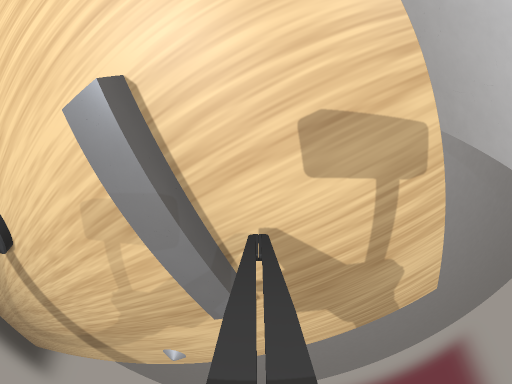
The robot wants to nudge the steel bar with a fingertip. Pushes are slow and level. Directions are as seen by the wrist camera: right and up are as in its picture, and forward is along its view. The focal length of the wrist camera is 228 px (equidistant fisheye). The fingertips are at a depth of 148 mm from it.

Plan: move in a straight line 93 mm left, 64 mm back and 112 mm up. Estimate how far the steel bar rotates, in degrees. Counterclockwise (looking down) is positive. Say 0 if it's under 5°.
0

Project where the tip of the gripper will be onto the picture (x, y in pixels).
[91, 43]
